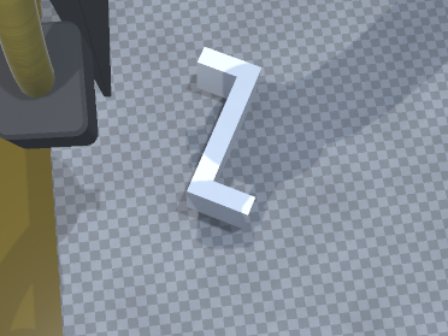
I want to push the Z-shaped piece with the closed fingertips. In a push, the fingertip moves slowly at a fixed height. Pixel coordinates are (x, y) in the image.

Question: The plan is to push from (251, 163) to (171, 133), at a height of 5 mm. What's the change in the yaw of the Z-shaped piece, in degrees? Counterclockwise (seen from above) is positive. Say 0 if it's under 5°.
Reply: -32
